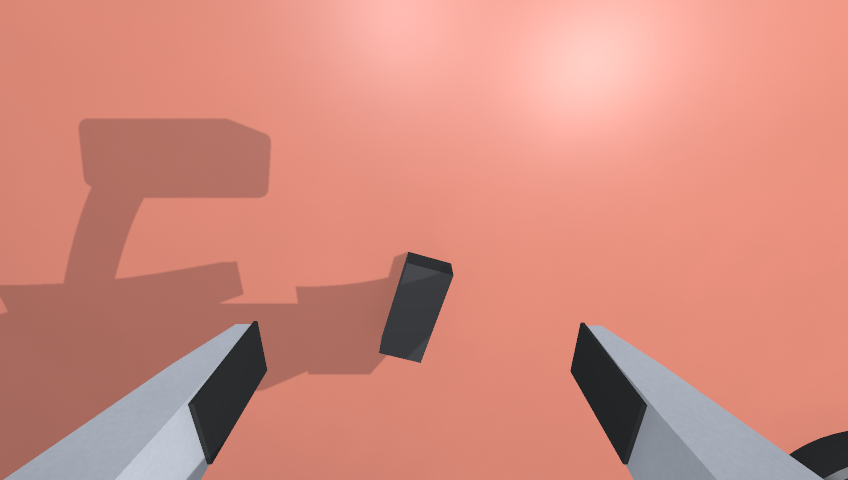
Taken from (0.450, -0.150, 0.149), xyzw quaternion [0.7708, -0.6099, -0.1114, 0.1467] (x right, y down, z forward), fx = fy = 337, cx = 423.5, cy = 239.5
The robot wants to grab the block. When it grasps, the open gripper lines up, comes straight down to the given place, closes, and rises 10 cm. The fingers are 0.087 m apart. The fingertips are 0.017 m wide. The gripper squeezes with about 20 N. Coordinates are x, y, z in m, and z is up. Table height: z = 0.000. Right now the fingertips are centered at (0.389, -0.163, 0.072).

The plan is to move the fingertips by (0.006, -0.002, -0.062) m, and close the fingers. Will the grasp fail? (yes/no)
yes

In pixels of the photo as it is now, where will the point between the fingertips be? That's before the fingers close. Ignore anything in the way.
(426, 245)

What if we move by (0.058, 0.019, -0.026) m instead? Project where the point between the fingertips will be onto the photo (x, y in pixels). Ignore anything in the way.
(402, 113)

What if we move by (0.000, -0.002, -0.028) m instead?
(425, 295)

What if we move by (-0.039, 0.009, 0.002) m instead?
(362, 446)
